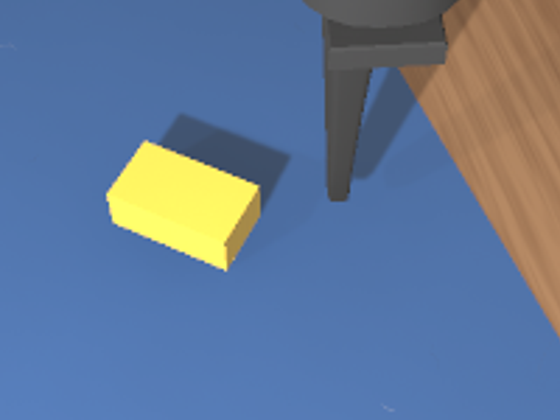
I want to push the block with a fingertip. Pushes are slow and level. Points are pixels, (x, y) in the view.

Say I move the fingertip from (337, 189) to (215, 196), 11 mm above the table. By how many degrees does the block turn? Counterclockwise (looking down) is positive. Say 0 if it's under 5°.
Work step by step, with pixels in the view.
In the view, it goes mostly left.
The center of mass is at (185, 204). Projected to the push's height, it's at (184, 198).
The push's line passes through the center of mass.
Pushing left, through the center of mass, slides it with almost no turn.
Answer: 0
